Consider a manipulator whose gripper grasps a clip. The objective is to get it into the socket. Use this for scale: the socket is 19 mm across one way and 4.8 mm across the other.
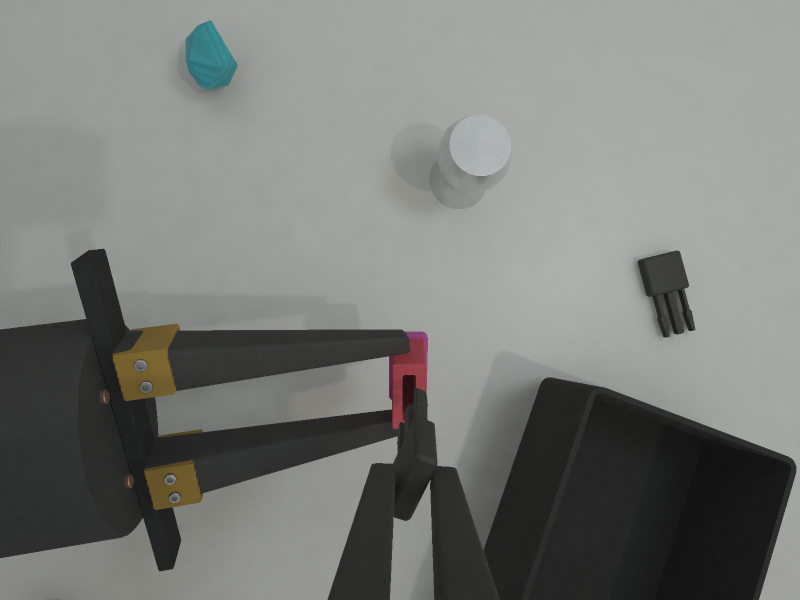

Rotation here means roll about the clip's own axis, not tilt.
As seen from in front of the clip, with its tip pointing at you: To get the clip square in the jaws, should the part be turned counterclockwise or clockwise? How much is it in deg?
19° clockwise

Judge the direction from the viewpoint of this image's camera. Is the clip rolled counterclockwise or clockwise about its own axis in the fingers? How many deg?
19° clockwise
